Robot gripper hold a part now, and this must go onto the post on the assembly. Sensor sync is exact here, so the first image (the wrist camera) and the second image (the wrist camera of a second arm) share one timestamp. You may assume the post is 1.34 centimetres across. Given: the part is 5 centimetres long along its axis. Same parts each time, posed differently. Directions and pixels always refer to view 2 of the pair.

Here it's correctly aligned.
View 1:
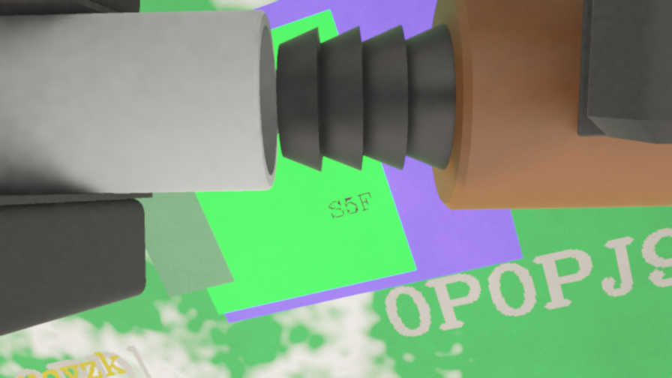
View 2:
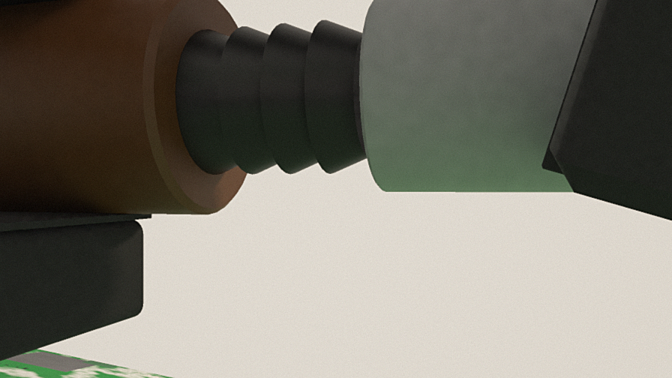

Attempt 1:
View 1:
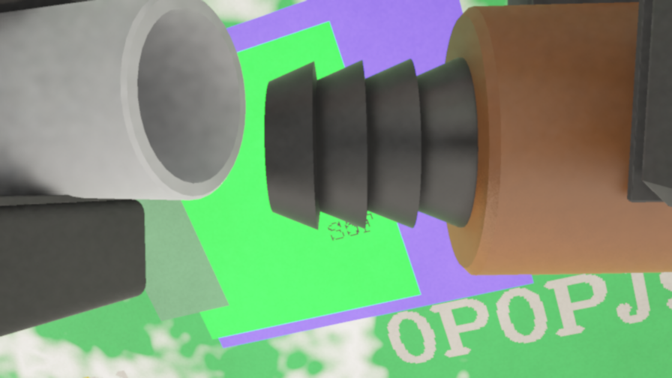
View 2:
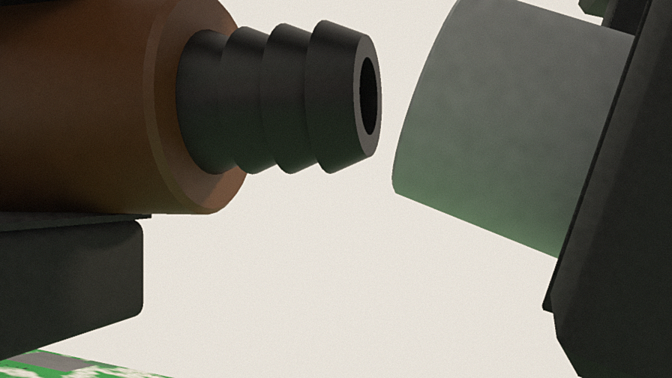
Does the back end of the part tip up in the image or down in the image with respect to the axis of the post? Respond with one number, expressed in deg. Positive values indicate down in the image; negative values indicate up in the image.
21.6

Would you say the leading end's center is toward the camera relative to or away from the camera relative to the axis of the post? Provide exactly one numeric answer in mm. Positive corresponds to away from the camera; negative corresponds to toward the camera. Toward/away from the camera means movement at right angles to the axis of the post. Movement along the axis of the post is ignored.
-4.1

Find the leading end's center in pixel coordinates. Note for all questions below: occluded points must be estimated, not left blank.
(433, 93)

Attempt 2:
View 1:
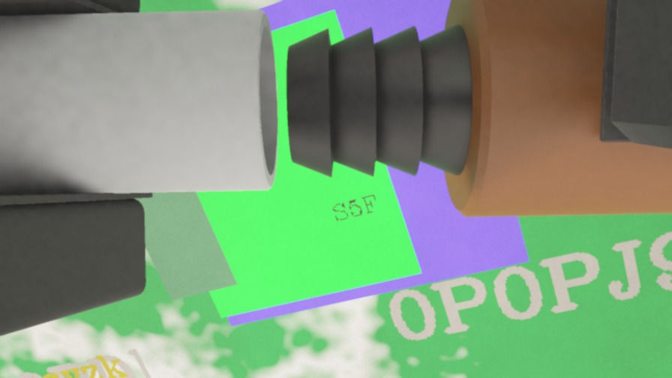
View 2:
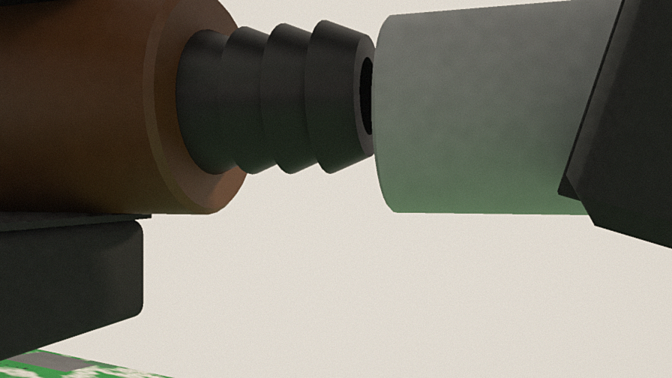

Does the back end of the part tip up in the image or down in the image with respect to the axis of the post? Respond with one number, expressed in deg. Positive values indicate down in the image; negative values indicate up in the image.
0.0

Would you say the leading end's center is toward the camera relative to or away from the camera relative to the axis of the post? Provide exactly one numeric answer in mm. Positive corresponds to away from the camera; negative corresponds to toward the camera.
-0.6

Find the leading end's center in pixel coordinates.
(393, 115)

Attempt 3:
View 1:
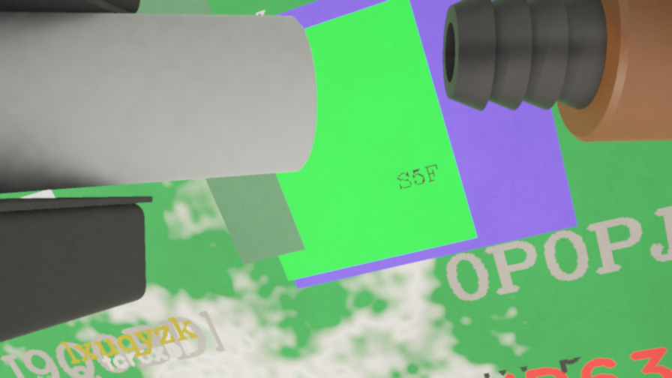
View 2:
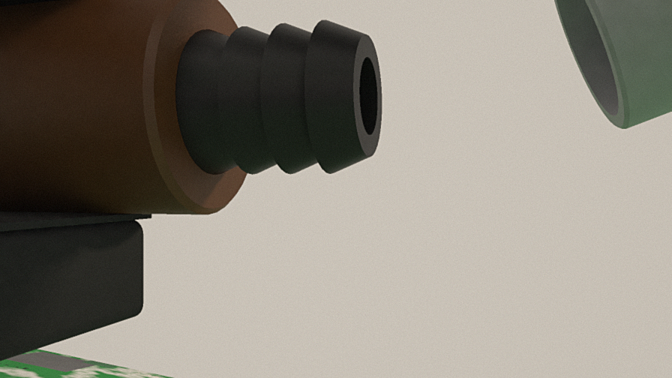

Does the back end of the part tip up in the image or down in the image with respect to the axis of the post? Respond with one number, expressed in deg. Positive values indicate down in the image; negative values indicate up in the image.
-20.8

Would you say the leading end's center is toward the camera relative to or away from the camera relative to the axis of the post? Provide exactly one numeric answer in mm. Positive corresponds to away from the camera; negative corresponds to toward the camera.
5.2

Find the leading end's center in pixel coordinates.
(583, 40)

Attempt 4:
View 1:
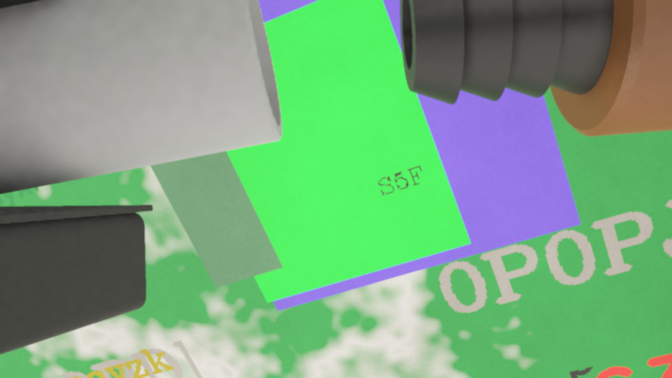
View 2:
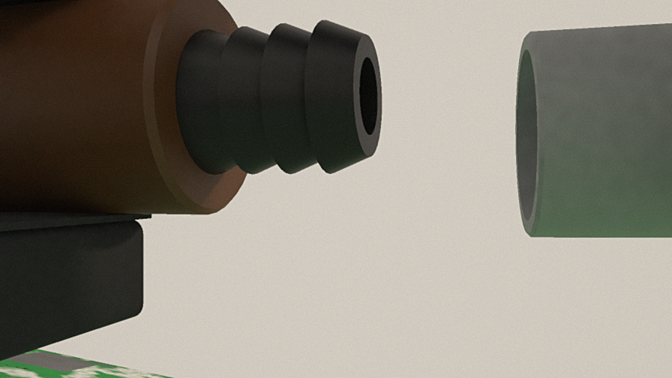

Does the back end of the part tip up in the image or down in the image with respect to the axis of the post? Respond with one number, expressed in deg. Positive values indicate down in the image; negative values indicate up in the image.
-0.2

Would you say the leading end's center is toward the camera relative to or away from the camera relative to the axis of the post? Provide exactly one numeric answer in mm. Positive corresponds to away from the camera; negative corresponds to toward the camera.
0.2

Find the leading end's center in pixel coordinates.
(525, 135)
